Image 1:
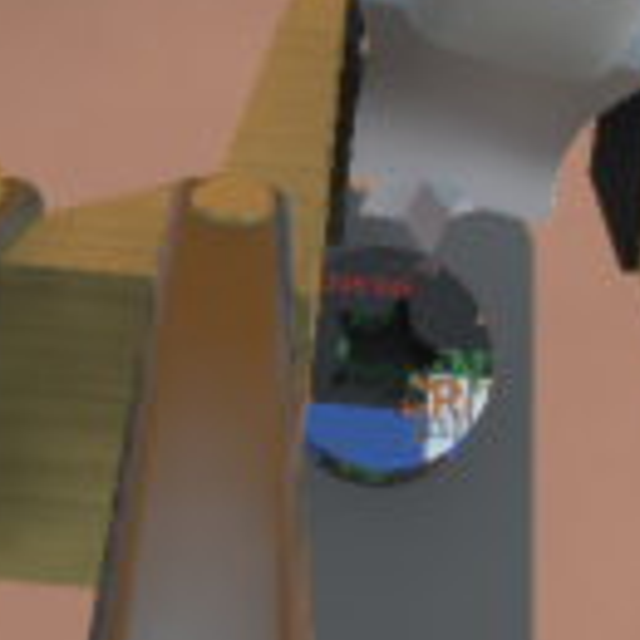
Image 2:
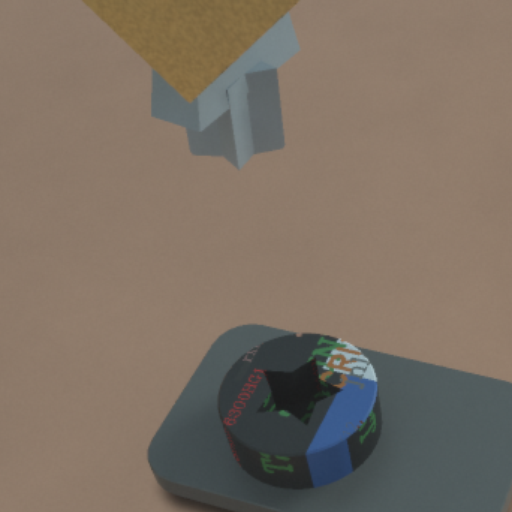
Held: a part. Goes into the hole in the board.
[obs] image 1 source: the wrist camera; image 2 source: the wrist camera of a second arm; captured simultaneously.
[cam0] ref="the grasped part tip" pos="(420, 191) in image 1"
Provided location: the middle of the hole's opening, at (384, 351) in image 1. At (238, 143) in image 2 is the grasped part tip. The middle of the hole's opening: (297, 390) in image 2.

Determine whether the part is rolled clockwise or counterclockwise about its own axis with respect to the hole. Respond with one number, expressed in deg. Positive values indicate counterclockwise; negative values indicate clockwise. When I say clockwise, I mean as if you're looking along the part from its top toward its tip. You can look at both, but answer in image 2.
-8
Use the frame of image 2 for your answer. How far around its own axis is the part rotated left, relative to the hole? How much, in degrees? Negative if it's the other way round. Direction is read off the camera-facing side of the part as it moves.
8
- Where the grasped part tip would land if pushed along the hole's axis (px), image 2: (297, 390)
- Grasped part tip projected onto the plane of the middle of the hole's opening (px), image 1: (384, 352)
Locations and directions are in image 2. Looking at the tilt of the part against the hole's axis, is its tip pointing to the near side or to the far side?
Near side
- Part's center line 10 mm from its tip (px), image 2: (229, 86)
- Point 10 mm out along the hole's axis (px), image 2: (289, 358)
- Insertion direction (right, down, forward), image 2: [0.05, 0.61, 0.79]
